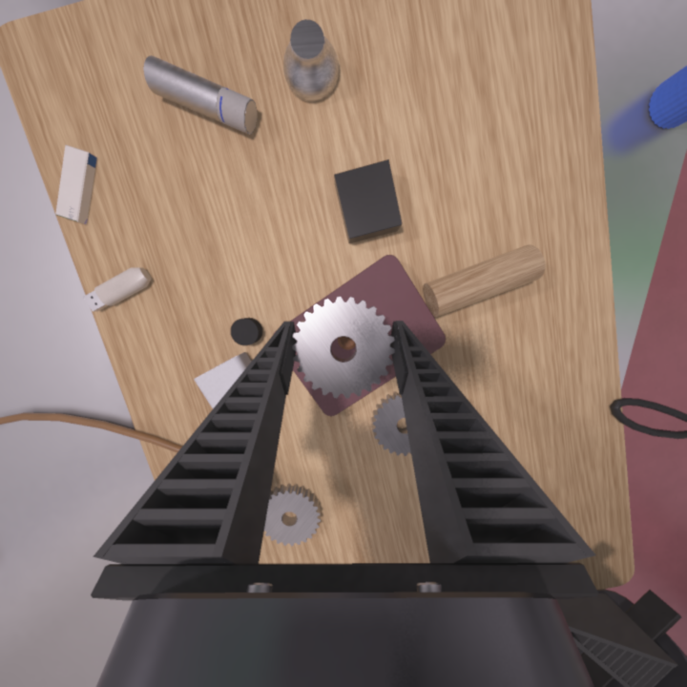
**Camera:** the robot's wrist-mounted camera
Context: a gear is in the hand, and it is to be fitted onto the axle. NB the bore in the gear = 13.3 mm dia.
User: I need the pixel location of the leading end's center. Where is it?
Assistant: (343, 346)
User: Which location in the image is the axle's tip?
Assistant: (347, 340)
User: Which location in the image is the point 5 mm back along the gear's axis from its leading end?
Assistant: (343, 347)
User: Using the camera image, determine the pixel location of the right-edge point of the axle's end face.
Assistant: (354, 340)
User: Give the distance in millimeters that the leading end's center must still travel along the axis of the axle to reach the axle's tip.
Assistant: Hard to tell from nearly end-on: roughly 16 to 32 mm. A side view would help.
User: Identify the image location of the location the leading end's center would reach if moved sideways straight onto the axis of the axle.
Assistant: (348, 345)
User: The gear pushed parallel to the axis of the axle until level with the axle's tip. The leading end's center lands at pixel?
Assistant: (343, 340)
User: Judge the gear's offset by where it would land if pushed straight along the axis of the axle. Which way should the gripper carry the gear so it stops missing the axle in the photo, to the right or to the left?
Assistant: It should carry it to the right.
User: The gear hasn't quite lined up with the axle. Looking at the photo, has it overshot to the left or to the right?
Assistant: It has overshot to the left.
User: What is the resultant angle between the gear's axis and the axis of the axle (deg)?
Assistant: 0.0
